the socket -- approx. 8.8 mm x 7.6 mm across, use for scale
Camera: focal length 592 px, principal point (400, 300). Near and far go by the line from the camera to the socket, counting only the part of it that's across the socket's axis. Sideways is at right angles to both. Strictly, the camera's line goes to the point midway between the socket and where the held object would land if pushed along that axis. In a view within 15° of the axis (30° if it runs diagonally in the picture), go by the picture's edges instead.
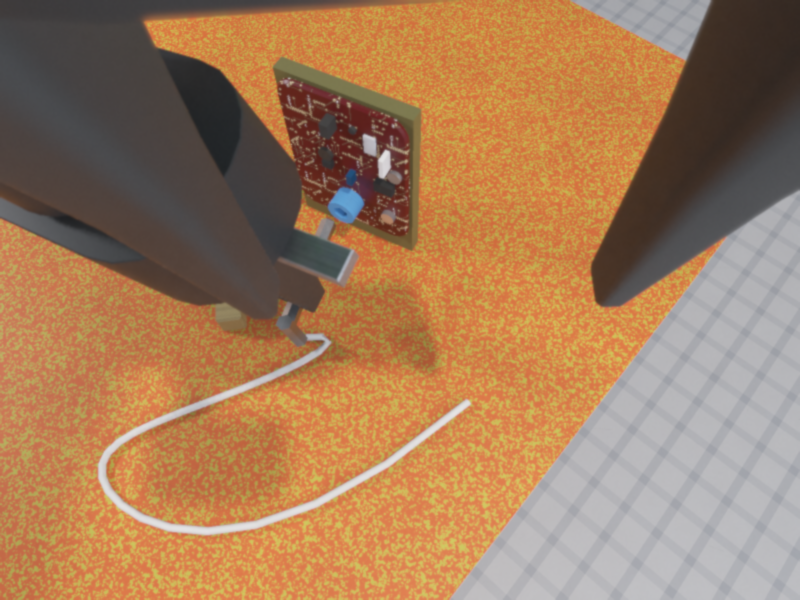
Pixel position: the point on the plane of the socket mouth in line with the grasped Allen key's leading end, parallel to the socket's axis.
(337, 209)
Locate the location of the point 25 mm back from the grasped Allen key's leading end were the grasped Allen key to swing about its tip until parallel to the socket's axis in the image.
(302, 260)
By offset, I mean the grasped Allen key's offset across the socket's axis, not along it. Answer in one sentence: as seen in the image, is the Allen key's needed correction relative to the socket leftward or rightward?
Its needed correction is rightward.
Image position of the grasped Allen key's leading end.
(329, 221)
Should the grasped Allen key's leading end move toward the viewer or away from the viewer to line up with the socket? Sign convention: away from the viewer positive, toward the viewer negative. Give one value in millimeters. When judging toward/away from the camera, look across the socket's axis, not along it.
1.8
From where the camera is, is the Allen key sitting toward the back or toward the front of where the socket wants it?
front
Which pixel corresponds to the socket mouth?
(340, 213)
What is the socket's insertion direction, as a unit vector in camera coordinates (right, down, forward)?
[0.46, -0.79, 0.40]
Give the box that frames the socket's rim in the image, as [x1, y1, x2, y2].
[334, 207, 347, 218]
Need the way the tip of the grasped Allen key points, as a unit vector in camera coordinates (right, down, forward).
[0.30, -0.89, 0.34]
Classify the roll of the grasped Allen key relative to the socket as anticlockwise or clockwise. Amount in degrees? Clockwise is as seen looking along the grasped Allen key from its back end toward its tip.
Can't tell exactly from this view: somewhere between 15 degrees clockwise and 14 degrees anticlockwise. A closer look or another angle would help.
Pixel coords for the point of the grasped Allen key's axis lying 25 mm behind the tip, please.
(311, 265)
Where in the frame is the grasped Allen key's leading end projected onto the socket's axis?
(332, 225)
